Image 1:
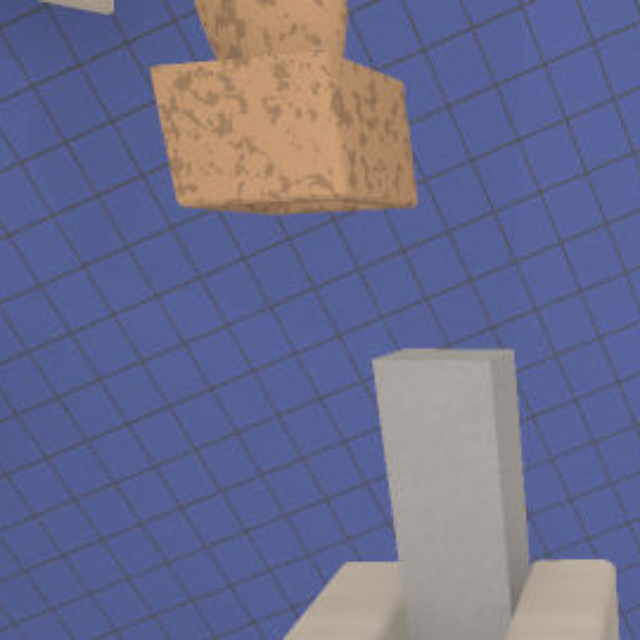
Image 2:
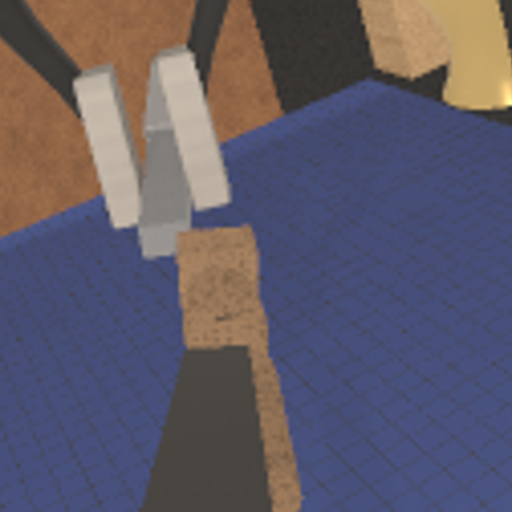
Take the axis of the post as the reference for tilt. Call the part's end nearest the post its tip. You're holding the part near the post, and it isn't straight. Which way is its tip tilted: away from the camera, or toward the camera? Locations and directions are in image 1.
toward
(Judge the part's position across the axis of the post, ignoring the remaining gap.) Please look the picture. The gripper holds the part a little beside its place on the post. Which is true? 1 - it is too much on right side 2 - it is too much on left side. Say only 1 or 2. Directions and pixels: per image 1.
2
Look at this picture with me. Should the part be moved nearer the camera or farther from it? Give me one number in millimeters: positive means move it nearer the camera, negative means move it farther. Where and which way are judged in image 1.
+3.6 mm
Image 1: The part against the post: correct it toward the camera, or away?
toward the camera
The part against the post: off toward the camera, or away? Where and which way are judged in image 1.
away
